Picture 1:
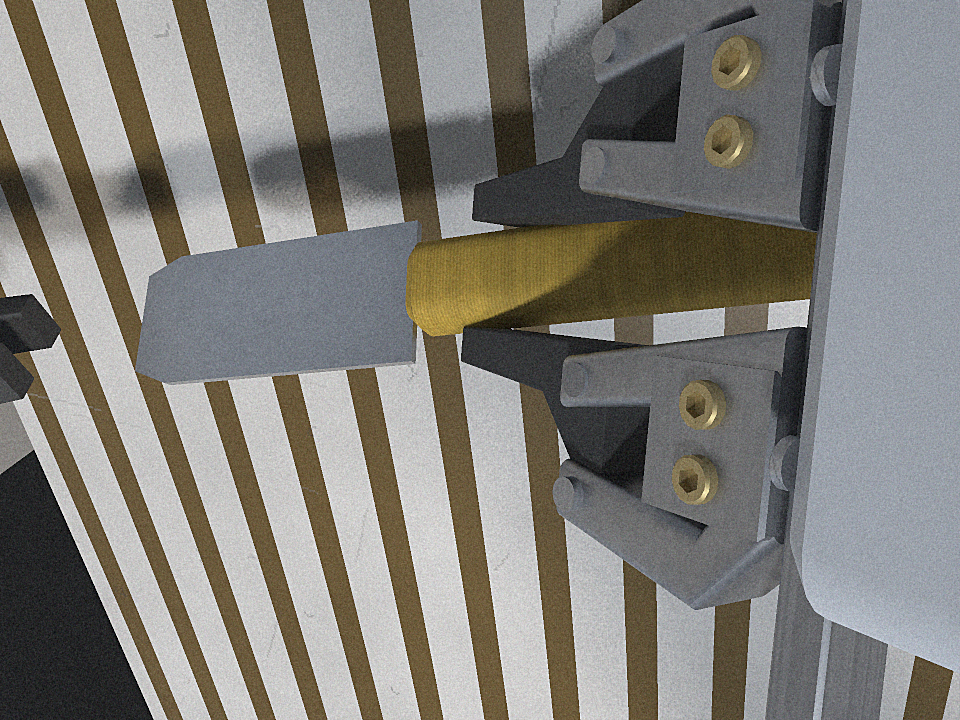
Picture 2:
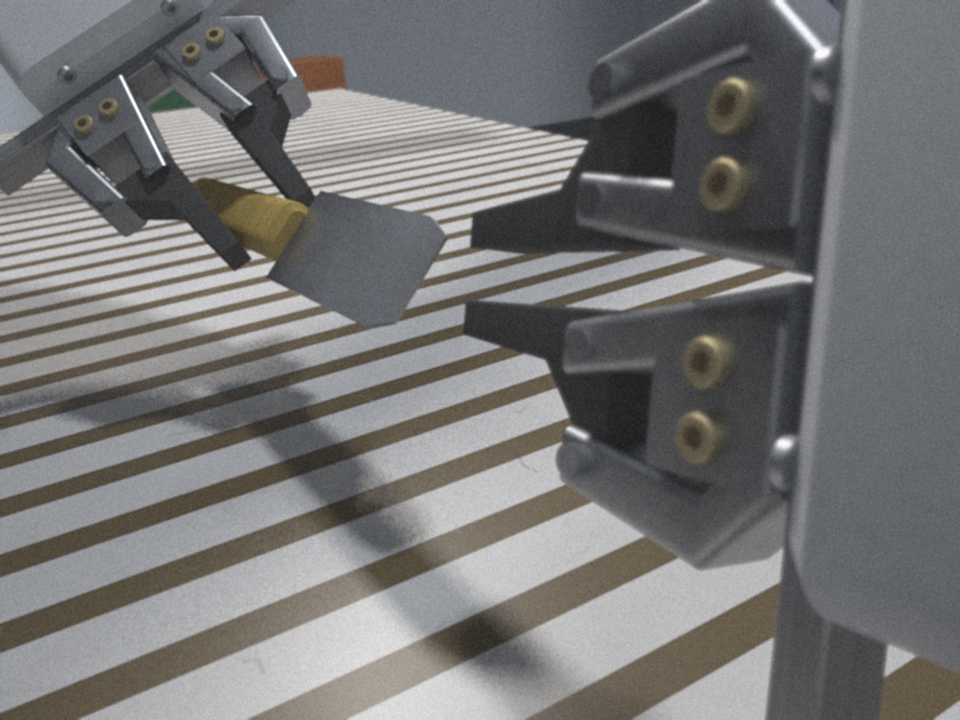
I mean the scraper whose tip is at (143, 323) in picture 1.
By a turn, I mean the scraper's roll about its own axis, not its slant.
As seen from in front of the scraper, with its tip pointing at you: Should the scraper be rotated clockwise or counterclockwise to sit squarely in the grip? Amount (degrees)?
18 degrees clockwise
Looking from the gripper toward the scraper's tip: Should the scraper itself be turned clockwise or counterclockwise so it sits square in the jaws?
Counterclockwise
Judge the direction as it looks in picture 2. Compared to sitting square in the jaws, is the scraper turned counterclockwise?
Yes
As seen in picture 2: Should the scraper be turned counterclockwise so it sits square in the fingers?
No
